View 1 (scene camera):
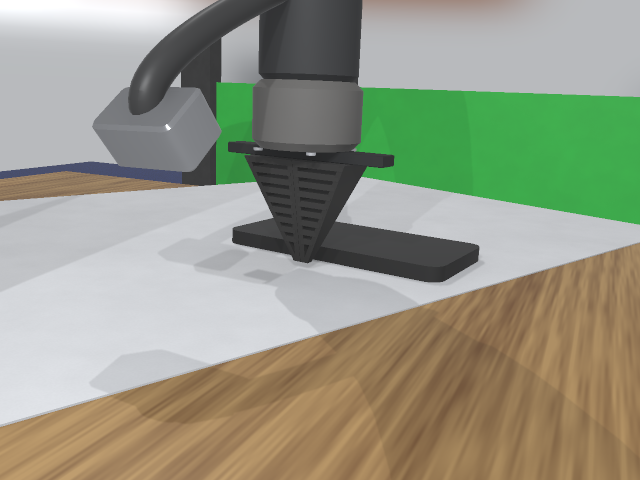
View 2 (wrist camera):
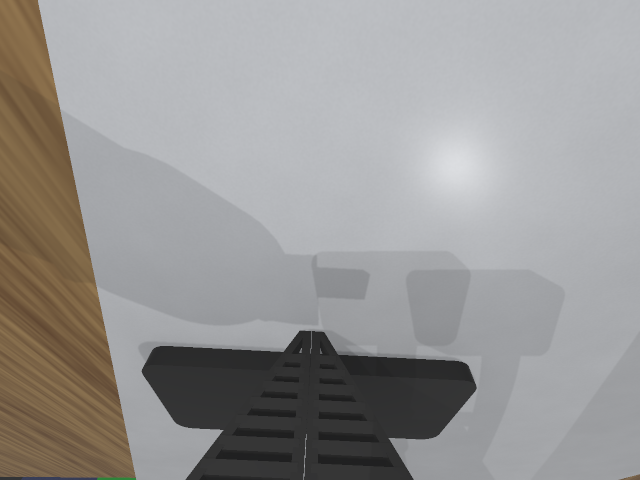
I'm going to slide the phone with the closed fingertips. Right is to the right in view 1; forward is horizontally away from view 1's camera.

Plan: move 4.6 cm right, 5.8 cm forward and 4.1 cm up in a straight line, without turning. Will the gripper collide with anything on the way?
No.
